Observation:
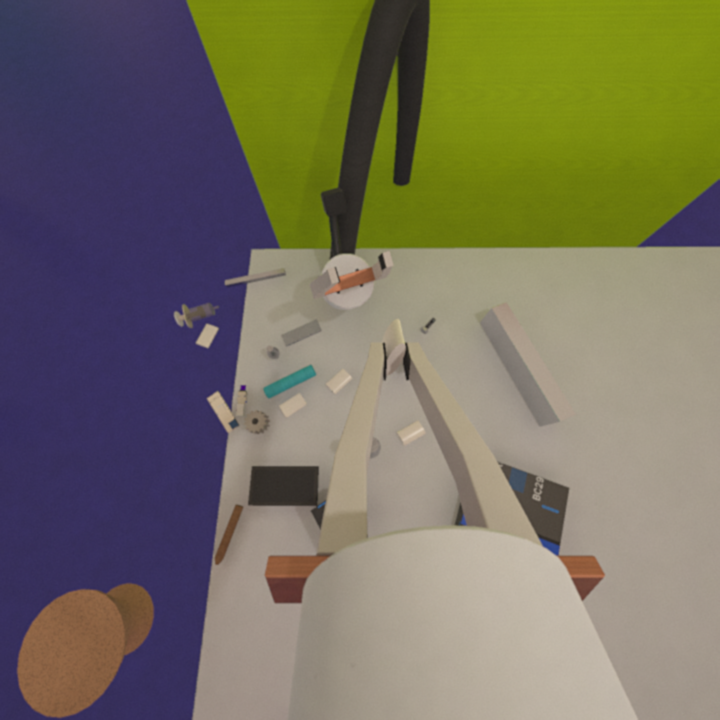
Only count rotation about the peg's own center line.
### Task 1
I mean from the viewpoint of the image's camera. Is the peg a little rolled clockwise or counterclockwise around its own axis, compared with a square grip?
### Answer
clockwise
